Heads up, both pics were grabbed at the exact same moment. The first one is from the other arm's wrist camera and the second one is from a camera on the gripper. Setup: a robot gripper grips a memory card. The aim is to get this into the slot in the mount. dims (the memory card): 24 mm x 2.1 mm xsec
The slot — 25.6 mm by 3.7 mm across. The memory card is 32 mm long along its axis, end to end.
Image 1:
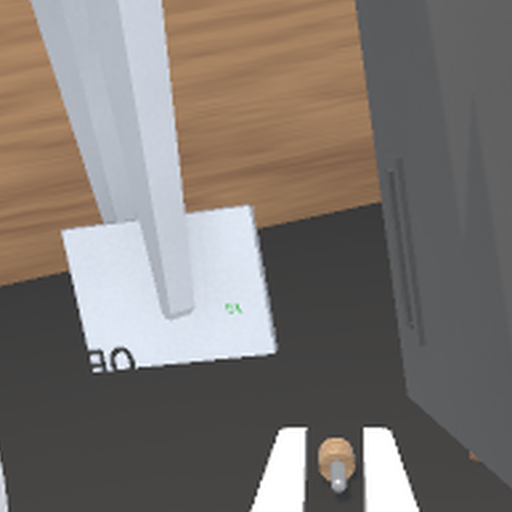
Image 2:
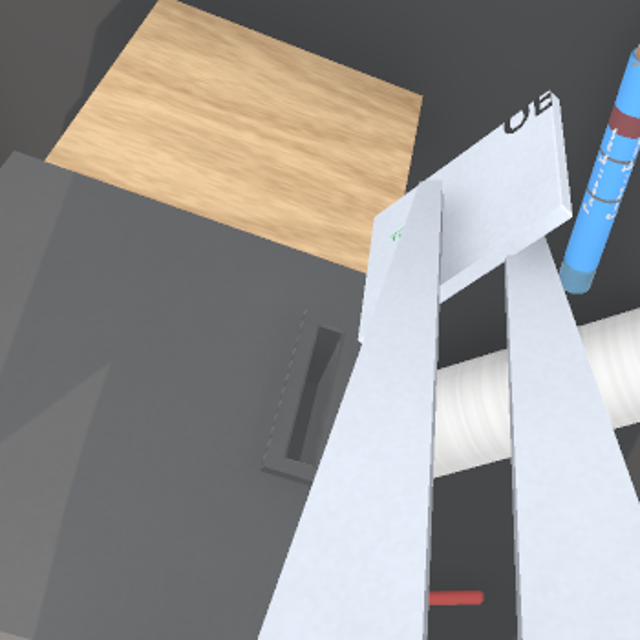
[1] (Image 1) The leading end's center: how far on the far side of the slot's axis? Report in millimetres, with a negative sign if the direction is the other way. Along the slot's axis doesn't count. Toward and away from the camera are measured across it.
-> 0.3

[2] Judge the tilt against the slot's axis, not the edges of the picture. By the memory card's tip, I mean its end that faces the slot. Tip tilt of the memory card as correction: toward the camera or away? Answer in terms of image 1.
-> As correction, the tip should be tilted 25.3° away from the camera.

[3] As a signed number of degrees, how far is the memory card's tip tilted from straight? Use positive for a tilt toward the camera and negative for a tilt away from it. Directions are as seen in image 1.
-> +25.3°

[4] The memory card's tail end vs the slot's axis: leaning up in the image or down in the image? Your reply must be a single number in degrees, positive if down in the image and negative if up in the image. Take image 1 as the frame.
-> -4.7

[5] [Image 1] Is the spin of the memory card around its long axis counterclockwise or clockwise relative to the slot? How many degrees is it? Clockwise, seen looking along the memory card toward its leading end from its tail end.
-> Counterclockwise, 3.3°

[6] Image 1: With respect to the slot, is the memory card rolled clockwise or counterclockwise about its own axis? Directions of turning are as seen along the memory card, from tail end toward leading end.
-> Counterclockwise
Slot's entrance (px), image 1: (399, 250)
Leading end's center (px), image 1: (264, 279)
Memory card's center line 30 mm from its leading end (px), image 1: (90, 300)
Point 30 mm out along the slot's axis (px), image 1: (220, 287)
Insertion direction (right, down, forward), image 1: [0.95, -0.23, 0.20]
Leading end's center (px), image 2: (371, 279)
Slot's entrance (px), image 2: (316, 389)
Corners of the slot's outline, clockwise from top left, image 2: (320, 324), (343, 331), (313, 464), (286, 456)
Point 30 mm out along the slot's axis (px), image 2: (387, 241)
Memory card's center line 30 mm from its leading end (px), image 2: (547, 157)
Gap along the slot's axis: 22.9 mm
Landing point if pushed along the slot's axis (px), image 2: (318, 388)
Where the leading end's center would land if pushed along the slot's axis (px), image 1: (399, 251)
